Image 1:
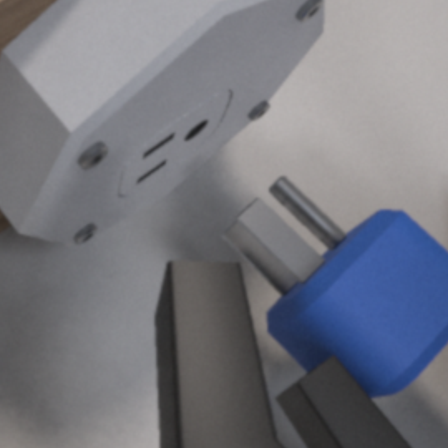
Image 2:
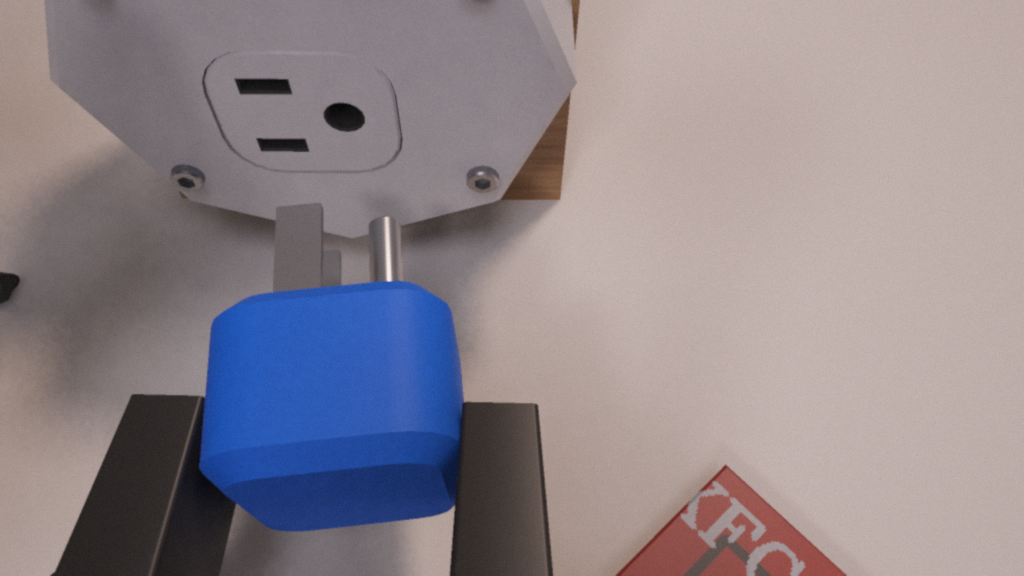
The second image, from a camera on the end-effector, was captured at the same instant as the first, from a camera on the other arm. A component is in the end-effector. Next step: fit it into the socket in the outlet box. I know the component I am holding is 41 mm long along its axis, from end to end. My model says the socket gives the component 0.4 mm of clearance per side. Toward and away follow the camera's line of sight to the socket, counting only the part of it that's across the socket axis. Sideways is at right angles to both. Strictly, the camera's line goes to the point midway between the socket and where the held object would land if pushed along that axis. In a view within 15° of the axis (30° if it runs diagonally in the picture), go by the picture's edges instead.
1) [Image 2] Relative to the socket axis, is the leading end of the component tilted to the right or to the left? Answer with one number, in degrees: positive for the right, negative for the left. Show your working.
Leading end at (345, 227)
30 mm back along its center line: (346, 418)
If it were straight, that would be at (320, 413)
The difference has a component of 27.6 px to the right
At about 7.84 px/mm, that's 27.6 / 7.84 = 3.5 mm
Its tail end leans asin(3.5 / 30) = 7° that way, so its leading end points to the left
Answer: -7

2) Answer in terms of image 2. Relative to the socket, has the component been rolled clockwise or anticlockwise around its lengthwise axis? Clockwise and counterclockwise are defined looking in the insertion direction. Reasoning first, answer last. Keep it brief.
Across its leading end, its midline runs from (289, 232) to (400, 221)
Matched to the socket, that would run from (289, 231) to (400, 222)
So it's rolled about 2° anticlockwise
Answer: anticlockwise

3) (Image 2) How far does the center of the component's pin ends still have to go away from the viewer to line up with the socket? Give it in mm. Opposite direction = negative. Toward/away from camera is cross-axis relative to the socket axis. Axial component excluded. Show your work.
Image 2: leading end at (345, 227), socket at (306, 117)
Image 1: leading end at (255, 200), socket at (174, 145)
Let g be the gap along the axis, d the offset away from image 2's camera, and s the offset to the right in image 2
s ≈ 8.1 mm
In image 2 it looks 14.5 mm out along the axis: 0.73 g + 0.68 d - 0.03 s = 14.5
In image 1 it looks 19.2 mm out along the axis: 0.97 g + 0.2 d + 0.16 s = 19.2
Solving: g = 18.0 mm, d = 2.4 mm
Answer: -2.4

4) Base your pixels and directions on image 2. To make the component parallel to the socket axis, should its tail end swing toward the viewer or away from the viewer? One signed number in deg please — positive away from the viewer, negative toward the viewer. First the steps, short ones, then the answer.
If it were straight, the component would be seen about 54° from end-on
It's seen about 56° from end-on
Its tail end leans 56 - 54 = 2° away from the viewer, so its leading end points toward the viewer
Answer: -2
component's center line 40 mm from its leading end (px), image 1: (410, 349)
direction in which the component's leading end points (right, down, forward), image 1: [-0.67, -0.69, 0.26]
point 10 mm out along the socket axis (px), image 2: (297, 165)
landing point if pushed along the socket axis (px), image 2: (357, 136)
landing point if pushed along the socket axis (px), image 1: (197, 136)

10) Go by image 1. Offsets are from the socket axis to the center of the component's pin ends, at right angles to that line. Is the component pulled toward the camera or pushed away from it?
pushed

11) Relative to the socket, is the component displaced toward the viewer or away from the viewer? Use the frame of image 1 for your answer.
Away from the viewer

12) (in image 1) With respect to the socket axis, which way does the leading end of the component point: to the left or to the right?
left

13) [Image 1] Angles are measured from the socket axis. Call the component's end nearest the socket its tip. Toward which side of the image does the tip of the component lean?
Left
